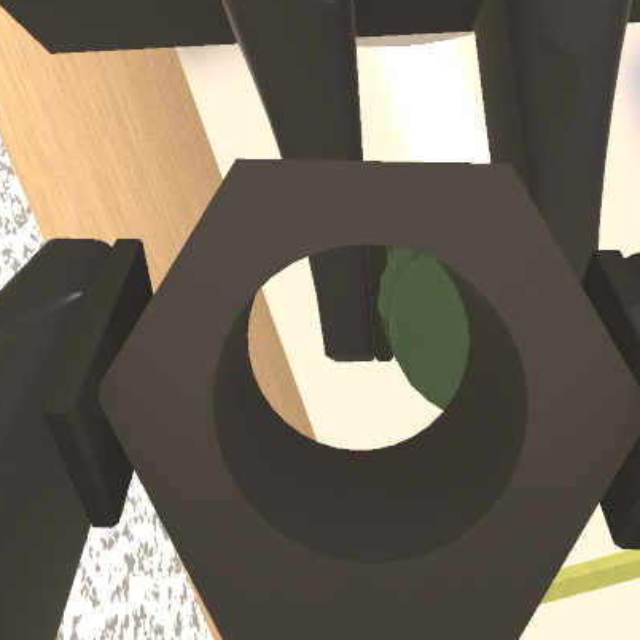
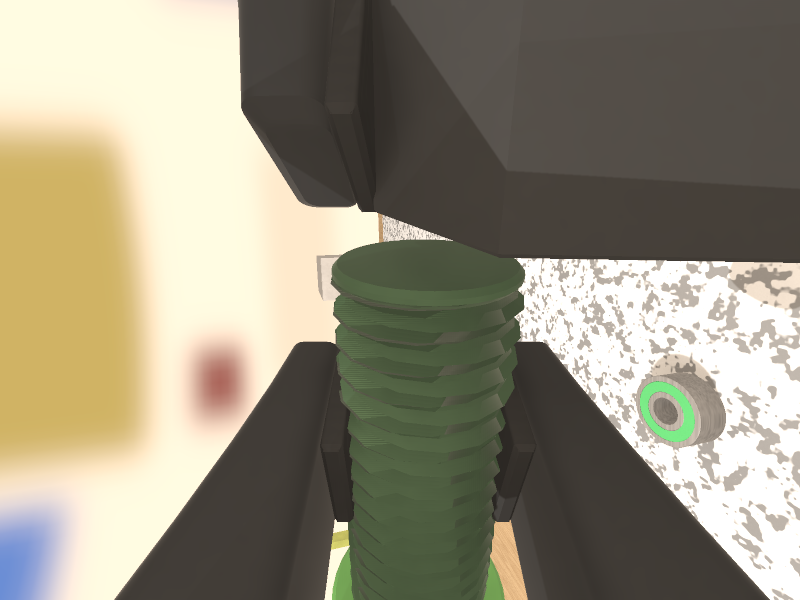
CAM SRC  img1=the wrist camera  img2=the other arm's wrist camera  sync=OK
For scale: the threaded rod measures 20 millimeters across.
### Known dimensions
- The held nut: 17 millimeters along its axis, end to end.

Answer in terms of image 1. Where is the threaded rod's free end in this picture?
(485, 327)
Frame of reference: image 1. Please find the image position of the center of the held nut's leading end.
(357, 337)
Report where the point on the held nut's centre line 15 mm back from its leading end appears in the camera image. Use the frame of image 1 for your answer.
(367, 391)
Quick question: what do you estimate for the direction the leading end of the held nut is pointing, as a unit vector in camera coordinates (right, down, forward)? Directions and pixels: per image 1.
[0.04, 0.04, 1.00]
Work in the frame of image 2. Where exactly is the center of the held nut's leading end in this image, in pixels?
(566, 214)
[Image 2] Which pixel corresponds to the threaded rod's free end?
(427, 259)
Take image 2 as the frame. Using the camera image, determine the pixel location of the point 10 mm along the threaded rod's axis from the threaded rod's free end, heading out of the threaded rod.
(429, 153)
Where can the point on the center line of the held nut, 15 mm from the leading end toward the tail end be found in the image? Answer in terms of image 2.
(597, 26)
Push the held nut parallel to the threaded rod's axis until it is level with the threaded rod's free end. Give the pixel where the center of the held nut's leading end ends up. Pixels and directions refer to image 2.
(559, 261)
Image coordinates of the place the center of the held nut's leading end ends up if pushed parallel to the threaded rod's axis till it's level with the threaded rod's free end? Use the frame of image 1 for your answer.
(355, 326)
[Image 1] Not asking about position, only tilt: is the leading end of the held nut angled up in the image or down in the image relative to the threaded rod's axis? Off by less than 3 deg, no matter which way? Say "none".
none
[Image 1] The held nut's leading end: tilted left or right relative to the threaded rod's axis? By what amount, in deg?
0 deg
